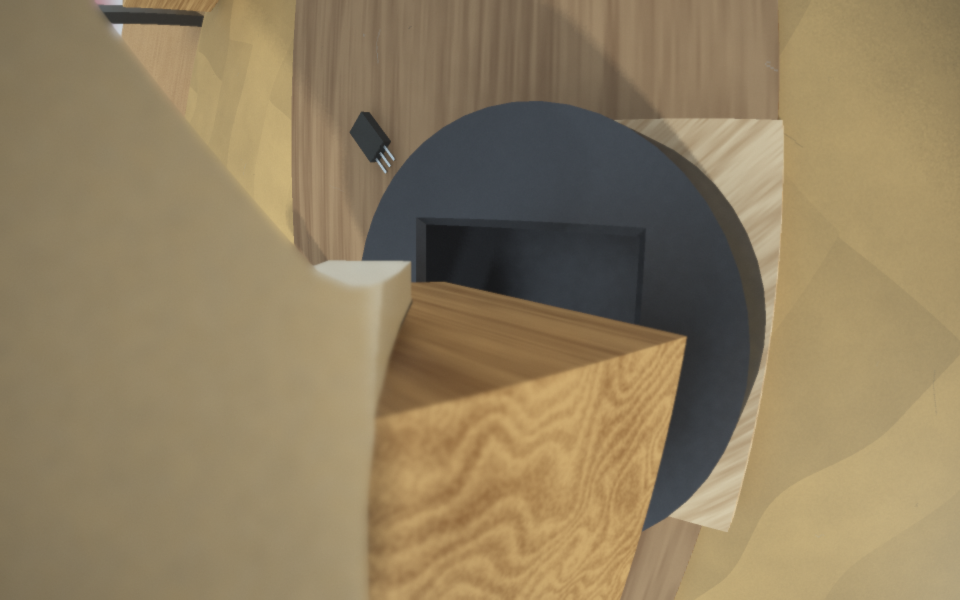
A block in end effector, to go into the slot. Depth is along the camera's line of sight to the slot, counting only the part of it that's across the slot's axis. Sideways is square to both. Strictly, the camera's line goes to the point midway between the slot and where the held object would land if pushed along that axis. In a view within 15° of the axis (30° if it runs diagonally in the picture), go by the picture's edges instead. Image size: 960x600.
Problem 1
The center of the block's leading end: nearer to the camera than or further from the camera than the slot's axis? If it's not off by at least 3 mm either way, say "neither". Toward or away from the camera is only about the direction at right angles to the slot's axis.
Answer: Nearer
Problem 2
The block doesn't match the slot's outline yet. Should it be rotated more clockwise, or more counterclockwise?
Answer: It should be rotated more counterclockwise.
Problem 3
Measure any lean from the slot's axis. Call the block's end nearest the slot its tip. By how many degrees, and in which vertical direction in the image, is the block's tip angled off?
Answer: 7° down
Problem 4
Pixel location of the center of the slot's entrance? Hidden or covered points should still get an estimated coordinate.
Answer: x=510, y=353
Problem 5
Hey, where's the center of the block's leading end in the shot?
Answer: x=530, y=440
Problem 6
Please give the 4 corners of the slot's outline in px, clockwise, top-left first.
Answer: x=421, y=224, x=636, y=236, x=610, y=496, x=423, y=430
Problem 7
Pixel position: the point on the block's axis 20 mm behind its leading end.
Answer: x=461, y=467
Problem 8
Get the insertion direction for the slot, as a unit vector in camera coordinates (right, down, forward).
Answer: [0.61, -0.14, 0.78]
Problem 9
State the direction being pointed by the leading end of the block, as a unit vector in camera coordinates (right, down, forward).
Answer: [0.67, -0.03, 0.74]
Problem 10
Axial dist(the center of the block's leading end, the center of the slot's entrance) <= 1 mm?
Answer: No
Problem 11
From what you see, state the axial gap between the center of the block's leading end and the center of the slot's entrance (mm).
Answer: 19
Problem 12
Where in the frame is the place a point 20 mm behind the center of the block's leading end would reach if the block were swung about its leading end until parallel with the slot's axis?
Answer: x=469, y=479
